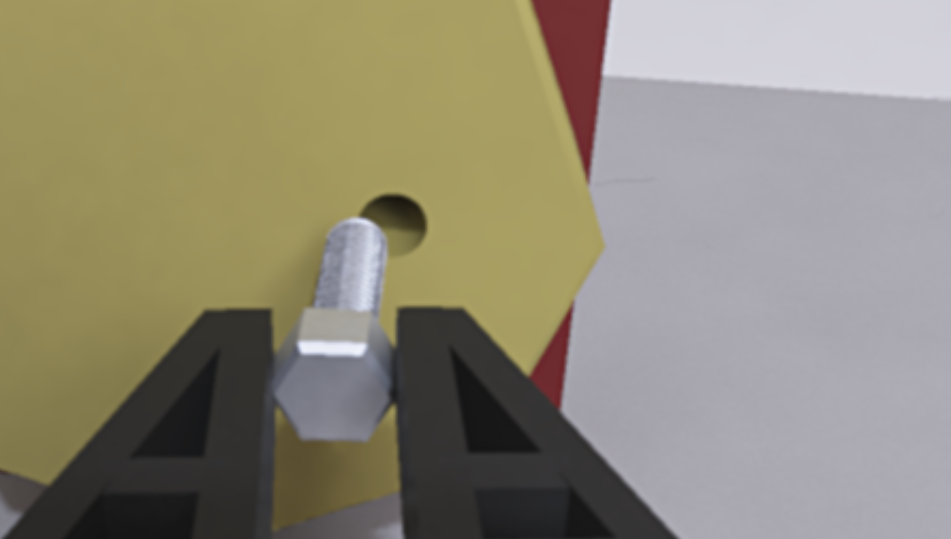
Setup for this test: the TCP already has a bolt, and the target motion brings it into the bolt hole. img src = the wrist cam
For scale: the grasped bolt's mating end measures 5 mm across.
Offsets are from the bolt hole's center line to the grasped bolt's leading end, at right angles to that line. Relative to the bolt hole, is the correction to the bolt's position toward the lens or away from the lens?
Away from the lens

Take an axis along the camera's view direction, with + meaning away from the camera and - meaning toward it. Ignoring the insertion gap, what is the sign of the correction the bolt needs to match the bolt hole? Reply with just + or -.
+

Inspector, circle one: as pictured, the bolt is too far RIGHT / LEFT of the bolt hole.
Left

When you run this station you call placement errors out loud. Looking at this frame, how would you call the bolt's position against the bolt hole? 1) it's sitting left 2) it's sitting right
1

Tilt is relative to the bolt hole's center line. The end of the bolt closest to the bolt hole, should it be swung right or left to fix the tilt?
It should be swung left.

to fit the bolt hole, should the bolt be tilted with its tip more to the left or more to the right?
left

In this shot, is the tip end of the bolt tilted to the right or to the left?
It's tilted to the right.
